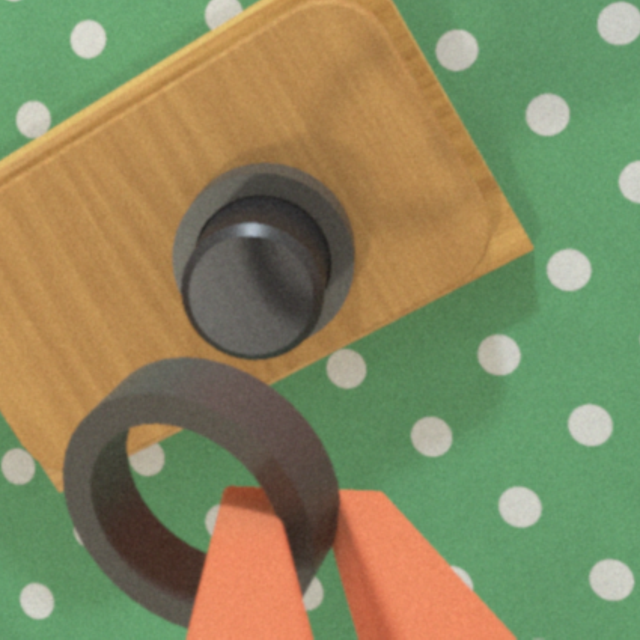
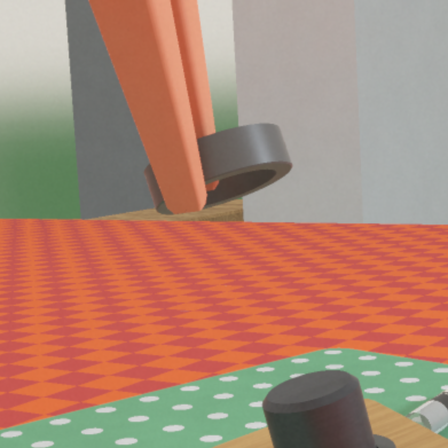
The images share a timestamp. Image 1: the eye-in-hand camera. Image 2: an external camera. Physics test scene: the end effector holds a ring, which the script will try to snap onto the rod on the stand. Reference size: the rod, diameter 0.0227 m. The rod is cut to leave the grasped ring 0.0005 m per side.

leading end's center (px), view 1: x=215, y=474
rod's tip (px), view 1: x=250, y=296
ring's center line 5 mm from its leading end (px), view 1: x=197, y=498
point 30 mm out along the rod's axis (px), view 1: x=226, y=366
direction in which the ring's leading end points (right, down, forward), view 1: [0.45, -0.35, 0.82]
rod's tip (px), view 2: x=308, y=386
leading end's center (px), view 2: x=224, y=189
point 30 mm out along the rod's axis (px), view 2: x=274, y=260
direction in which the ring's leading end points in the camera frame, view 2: [0.31, 0.94, -0.13]
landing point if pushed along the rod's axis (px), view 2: x=280, y=392
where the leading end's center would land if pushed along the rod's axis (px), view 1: x=255, y=335
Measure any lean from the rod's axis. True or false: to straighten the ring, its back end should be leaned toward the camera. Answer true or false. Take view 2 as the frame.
true
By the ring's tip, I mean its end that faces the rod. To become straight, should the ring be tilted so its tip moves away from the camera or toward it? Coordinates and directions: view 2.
It should be tilted so its tip moves away from the camera.
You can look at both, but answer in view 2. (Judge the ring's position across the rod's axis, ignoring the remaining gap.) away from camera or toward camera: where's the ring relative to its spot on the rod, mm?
away from camera, 1 mm
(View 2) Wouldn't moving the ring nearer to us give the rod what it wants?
Yes
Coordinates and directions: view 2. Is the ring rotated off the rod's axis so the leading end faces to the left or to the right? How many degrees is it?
right, 3°
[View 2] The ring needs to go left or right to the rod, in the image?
Right
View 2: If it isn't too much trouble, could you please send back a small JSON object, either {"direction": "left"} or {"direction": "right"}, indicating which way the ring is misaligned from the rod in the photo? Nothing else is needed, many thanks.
{"direction": "left"}
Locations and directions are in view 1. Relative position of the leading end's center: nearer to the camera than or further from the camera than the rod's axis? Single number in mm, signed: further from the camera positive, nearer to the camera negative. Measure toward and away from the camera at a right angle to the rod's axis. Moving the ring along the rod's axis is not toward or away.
6
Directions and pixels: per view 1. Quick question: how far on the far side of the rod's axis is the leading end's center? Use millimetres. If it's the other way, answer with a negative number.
6
